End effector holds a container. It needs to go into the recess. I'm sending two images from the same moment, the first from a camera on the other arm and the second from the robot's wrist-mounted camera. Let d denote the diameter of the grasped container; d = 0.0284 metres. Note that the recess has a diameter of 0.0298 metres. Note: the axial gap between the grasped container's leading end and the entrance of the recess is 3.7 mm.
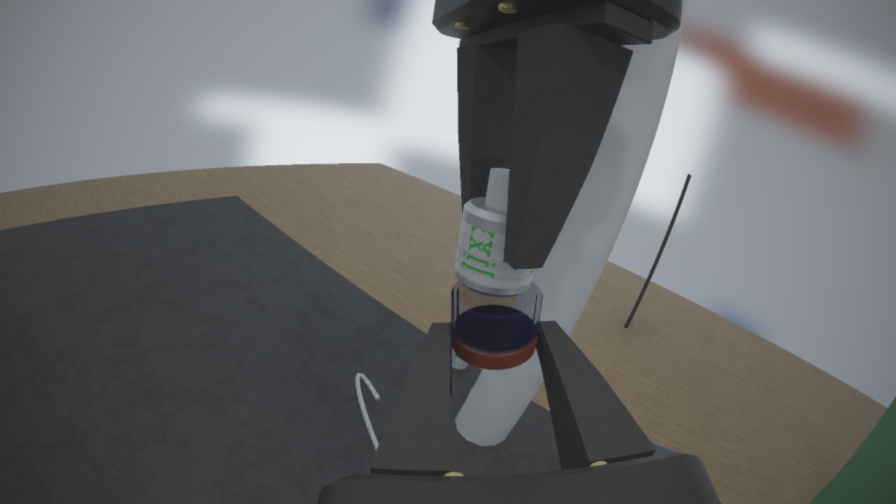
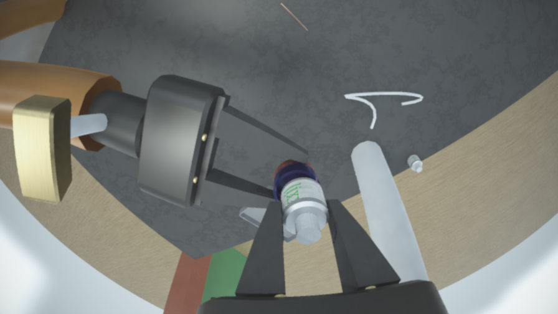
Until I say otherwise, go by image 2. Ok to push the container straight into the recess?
Not yet. Tilt the container's tail end 8° closer to the camera, pivoting on its leading end. Shift the container 2.7 mm left and 0.6 mm farther from the camera. Then push it straight in.
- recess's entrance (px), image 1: (497,293)
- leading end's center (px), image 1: (491,281)
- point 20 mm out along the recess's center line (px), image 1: (499,242)
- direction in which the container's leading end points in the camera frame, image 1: [-0.13, 0.93, 0.36]
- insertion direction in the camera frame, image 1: [0.01, 0.91, 0.41]
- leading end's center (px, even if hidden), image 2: (301,193)
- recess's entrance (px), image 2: (297,192)
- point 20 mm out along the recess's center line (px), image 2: (300,207)
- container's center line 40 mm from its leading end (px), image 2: (308,235)
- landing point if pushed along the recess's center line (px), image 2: (301,190)
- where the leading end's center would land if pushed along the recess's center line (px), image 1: (491,290)
